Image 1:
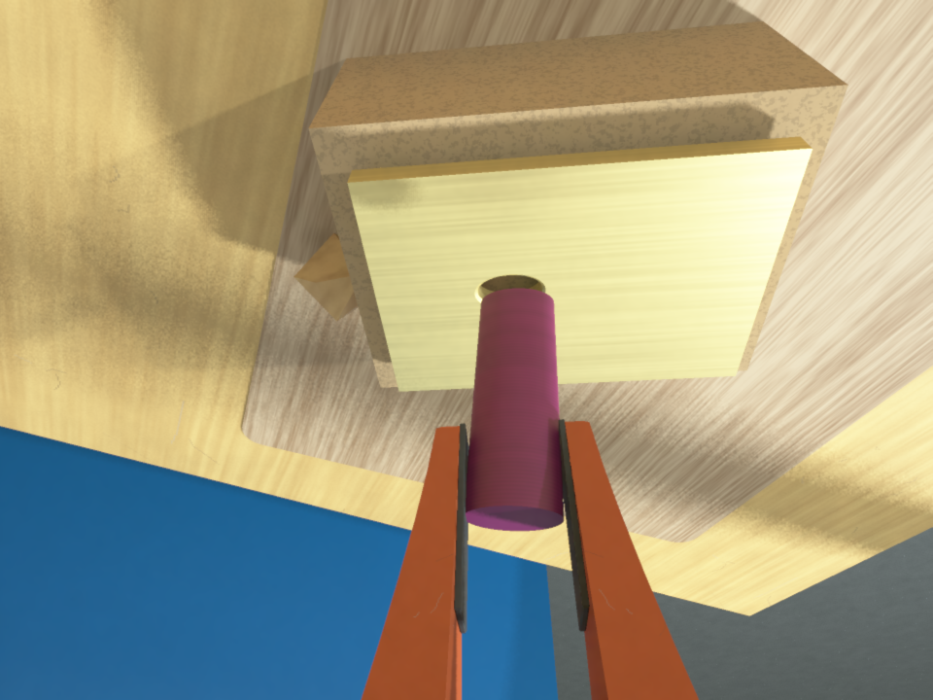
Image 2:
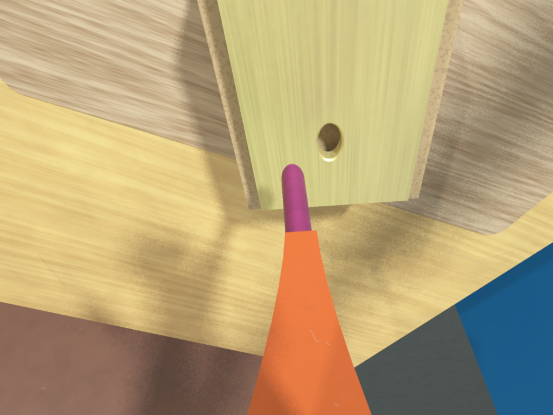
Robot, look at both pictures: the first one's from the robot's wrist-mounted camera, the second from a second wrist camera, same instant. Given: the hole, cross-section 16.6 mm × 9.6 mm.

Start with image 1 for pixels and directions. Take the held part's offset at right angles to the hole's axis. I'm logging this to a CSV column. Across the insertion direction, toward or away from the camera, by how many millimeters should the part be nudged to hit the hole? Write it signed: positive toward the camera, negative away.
-14.7
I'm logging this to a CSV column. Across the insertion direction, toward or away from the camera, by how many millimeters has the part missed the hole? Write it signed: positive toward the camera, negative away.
14.7
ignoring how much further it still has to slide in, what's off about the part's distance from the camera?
it's too close
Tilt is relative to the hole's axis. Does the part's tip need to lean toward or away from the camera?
It needs to lean away from the camera.
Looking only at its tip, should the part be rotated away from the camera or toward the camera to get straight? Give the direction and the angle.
Away from the camera, 3°
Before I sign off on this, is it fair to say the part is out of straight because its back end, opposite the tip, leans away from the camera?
Yes
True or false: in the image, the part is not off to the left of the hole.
True
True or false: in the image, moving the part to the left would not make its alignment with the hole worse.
True
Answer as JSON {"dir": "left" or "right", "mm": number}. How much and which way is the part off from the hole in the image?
{"dir": "right", "mm": 1.4}
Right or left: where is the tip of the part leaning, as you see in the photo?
right
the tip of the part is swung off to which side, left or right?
right
